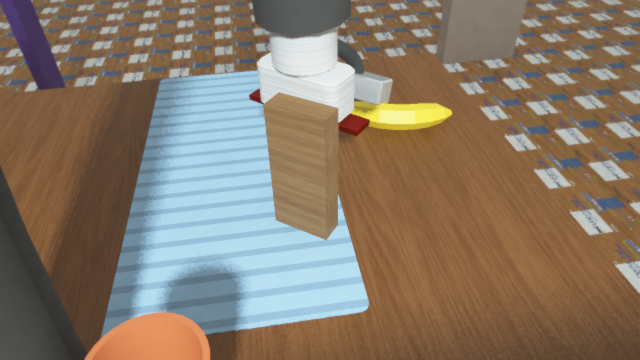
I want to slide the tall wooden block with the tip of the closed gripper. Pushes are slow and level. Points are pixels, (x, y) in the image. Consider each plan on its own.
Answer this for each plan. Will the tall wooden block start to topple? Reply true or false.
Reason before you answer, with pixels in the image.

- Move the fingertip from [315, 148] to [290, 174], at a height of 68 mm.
Center of mass: [303, 170]
The push is 68 mm up, and the edge of the base is 12 mm past the center of mass.
Tipping takes table friction over about 0.2, and most tables have more.
Answer: true

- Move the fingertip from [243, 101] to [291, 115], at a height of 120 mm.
Center of mass: [303, 170]
The push is 120 mm up, and the edge of the base is 28 mm past the center of mass.
Tipping takes table friction over about 0.2, and most tables have more.
Answer: true
